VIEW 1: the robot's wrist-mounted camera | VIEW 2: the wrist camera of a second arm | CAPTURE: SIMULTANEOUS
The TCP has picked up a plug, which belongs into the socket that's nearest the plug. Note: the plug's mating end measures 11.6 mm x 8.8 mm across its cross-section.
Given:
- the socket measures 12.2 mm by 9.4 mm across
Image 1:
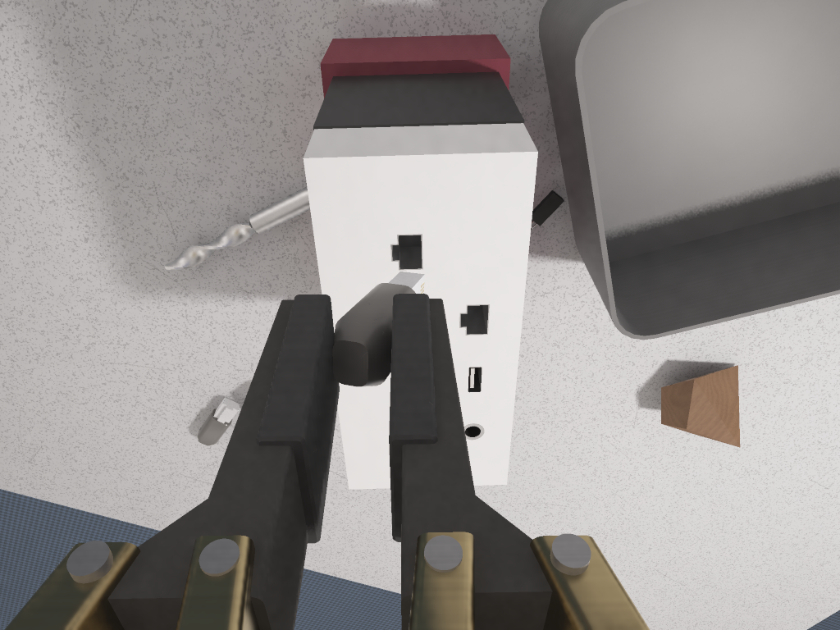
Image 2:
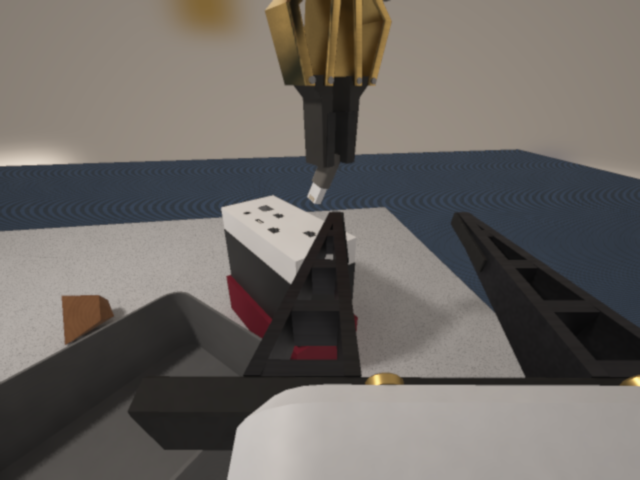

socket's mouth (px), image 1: (410,252)
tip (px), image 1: (412,293)
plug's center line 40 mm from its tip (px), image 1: (357,355)
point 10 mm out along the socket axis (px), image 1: (410,268)
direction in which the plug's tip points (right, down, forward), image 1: [0.26, -0.35, 0.90]
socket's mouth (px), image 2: (309,234)
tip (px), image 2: (313,200)
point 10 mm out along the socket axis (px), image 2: (309,224)
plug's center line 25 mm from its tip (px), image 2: (324,174)
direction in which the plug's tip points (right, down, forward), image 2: [-0.37, 0.82, 0.43]
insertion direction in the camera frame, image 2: [-0.01, 0.89, 0.45]
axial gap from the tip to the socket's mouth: 3.51 cm
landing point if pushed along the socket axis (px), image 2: (313,236)
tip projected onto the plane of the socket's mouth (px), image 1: (411,232)
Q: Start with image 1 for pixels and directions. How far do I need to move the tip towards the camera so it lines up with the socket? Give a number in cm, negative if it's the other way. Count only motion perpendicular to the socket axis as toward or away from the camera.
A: -0.72
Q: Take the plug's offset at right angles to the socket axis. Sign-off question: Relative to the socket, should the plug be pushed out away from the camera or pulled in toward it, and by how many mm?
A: Out away from the camera, 7.2 mm
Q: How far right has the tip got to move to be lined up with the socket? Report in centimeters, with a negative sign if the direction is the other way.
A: -0.03
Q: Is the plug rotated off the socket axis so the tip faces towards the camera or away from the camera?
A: away
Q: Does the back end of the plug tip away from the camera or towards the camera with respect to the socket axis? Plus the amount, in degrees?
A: towards, 14°
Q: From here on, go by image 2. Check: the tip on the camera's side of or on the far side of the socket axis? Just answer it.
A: camera's side
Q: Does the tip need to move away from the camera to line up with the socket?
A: yes
